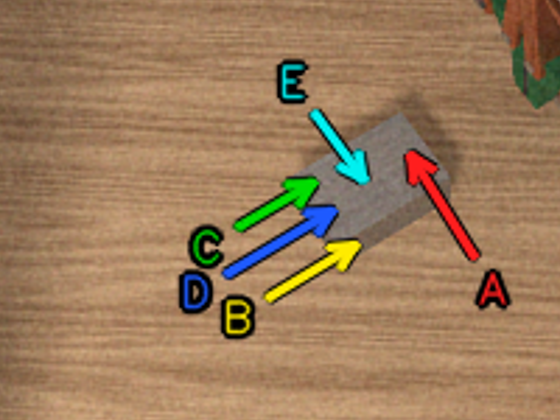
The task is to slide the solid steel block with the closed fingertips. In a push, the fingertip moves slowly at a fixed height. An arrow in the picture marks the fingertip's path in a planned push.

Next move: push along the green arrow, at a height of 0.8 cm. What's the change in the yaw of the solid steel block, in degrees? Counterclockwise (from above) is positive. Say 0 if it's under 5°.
-10
